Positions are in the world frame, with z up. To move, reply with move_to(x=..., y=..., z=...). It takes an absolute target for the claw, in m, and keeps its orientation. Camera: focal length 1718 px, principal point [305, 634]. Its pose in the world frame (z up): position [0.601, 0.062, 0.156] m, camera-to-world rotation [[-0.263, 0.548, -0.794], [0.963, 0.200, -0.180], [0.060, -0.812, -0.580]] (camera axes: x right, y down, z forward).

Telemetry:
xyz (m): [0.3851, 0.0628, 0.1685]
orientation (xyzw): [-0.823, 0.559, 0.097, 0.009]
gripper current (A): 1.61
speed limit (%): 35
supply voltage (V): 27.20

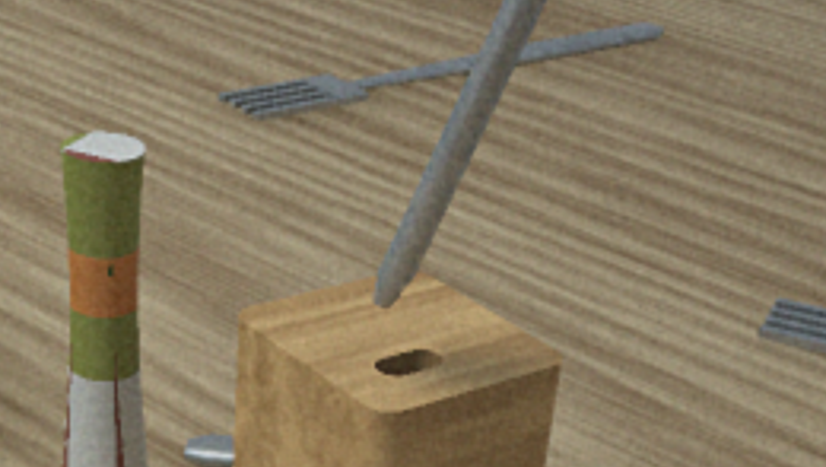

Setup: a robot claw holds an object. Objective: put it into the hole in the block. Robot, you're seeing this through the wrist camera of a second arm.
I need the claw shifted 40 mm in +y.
move_to(x=0.3851, y=0.1028, z=0.1685)
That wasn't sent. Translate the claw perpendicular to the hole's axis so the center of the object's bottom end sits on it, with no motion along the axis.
move_to(x=0.3821, y=0.0664, z=0.1685)
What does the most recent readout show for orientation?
[-0.823, 0.559, 0.097, 0.009]
